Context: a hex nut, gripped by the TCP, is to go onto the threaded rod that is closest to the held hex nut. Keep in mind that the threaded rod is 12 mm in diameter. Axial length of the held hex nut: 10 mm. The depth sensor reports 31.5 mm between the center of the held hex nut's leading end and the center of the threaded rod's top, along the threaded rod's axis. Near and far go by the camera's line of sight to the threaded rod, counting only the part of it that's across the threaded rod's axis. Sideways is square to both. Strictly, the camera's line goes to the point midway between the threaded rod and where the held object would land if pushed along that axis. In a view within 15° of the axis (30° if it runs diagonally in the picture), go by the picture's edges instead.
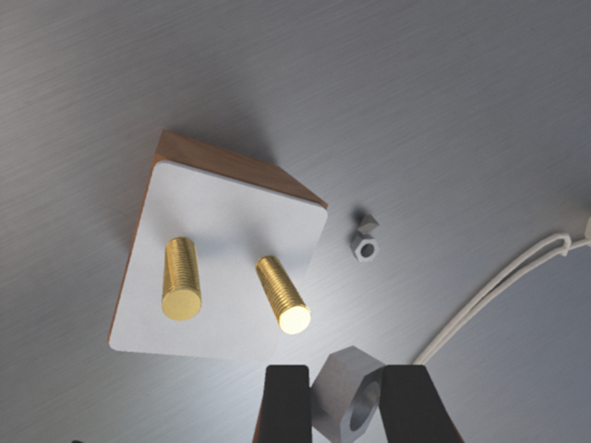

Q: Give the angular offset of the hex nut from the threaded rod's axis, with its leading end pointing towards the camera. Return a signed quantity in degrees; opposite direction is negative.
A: 13
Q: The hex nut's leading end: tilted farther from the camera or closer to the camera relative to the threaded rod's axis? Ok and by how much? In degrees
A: closer, 13°
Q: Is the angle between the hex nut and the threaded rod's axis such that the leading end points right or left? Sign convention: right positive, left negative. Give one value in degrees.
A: -26
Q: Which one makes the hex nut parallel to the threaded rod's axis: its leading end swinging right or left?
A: right
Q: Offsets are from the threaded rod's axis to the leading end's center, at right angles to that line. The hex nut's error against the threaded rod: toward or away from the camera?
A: Toward
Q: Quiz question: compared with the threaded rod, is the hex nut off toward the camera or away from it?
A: Toward it
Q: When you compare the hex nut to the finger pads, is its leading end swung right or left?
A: left
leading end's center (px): (331, 382)
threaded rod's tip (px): (295, 320)
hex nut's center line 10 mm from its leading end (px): (364, 405)
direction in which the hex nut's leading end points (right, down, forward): [-0.73, -0.26, 0.63]
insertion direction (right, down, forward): [-0.30, -0.34, 0.89]
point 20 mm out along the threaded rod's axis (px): (315, 361)
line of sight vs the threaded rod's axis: 41°
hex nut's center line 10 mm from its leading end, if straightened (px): (348, 415)
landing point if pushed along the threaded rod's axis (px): (294, 312)
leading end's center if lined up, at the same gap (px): (331, 391)
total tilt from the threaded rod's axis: 29°
